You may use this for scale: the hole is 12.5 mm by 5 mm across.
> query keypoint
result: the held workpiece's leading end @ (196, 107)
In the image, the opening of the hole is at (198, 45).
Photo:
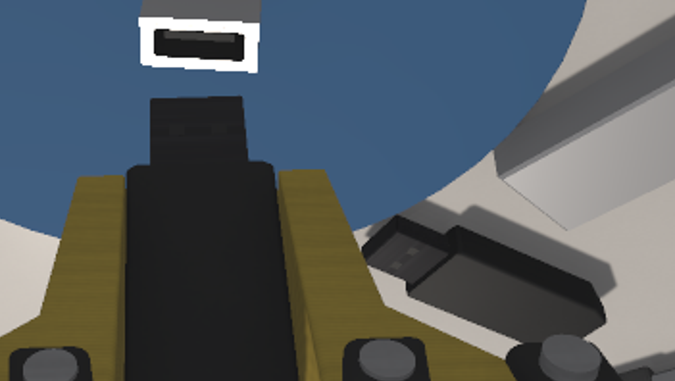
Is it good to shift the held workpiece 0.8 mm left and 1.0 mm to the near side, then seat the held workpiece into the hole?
Not yet. Swing the held workpiece's rear end 8 degrees left and 3 degrees to the near side, pivoting on its tip. Then make that move, and guide it straight in.
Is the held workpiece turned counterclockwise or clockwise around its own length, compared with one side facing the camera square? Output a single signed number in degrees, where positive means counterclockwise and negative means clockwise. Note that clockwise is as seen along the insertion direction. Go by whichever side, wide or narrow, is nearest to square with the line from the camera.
-2
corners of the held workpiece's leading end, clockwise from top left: (149, 97), (242, 94), (241, 117), (150, 120)
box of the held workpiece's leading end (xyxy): [149, 94, 242, 120]
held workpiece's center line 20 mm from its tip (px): (202, 234)
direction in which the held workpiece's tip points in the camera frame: [-0.01, -0.75, 0.66]
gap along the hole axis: 11.3 mm
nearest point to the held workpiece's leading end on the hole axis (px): (190, 100)
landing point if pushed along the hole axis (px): (203, 51)
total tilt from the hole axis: 9 degrees
